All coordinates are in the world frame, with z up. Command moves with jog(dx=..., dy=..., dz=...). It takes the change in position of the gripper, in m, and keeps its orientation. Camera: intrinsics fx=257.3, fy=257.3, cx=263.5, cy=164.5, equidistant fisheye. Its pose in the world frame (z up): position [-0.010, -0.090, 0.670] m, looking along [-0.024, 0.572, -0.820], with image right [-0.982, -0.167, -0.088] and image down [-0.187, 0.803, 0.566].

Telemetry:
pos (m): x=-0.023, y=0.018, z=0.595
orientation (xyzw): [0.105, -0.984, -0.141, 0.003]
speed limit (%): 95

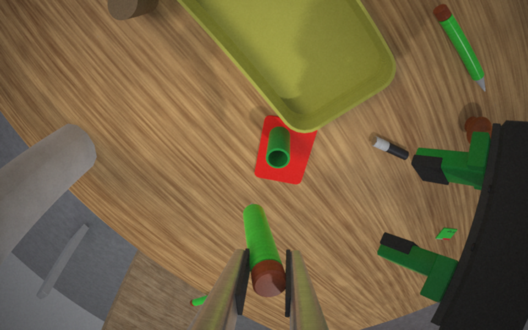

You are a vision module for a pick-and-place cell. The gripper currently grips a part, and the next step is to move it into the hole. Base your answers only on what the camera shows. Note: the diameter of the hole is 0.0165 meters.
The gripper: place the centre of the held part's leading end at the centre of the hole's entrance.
jog(dx=-0.015, dy=-0.024, dz=-0.034)
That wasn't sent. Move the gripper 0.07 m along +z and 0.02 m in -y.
jog(dx=0.000, dy=-0.020, dz=0.070)
